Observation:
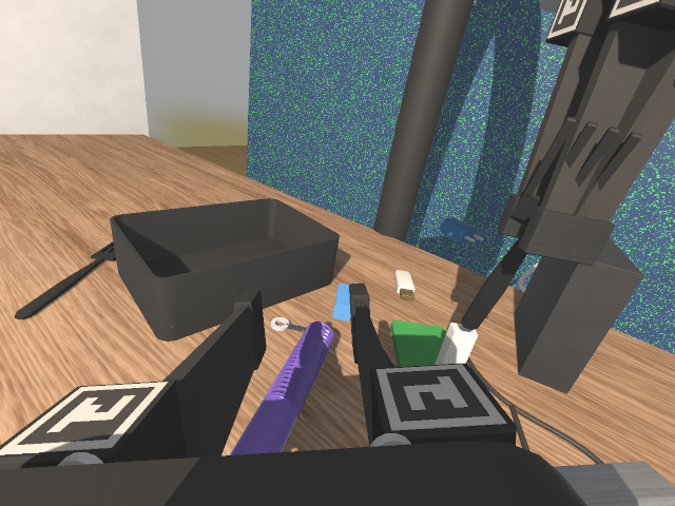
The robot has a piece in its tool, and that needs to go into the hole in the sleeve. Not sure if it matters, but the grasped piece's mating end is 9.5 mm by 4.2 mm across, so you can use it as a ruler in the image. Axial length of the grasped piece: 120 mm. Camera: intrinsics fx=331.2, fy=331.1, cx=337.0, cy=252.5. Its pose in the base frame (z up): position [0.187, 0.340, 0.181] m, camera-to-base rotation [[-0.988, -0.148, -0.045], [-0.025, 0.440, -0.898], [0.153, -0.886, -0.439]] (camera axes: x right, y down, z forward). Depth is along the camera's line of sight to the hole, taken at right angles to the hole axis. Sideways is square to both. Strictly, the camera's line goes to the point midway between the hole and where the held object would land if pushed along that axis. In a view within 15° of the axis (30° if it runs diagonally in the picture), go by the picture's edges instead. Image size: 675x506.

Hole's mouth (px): (464, 328)
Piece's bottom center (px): (467, 326)
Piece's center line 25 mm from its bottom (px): (483, 303)
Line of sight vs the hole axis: 58°
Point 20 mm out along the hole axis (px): (475, 300)

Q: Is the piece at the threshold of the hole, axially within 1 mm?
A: No
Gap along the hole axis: 8.8 mm
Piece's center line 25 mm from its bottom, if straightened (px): (483, 289)
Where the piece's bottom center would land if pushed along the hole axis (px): (462, 338)

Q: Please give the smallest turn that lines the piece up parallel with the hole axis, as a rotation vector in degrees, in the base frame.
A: [25, -7, 0]

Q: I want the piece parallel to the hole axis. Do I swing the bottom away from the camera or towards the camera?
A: Towards

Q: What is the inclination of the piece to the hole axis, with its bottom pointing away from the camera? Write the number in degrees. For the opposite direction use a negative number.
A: 25

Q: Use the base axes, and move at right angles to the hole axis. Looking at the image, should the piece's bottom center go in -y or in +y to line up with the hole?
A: -y

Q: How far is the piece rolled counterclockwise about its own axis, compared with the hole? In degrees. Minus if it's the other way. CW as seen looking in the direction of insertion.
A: -26

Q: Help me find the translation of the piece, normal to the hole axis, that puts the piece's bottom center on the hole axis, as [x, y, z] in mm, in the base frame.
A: [-4.3, -10.0, 0.0]

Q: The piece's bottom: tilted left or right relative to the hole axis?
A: Left

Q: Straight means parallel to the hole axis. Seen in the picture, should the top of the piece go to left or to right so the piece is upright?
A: left

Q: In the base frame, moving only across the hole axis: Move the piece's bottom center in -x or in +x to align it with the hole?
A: -x

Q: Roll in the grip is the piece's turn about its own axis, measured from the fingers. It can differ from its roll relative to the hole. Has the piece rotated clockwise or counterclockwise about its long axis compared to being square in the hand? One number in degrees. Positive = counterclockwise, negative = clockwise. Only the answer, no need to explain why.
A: -28

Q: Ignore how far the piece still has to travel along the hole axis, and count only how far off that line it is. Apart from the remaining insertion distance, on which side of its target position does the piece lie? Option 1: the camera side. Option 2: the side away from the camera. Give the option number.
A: 1
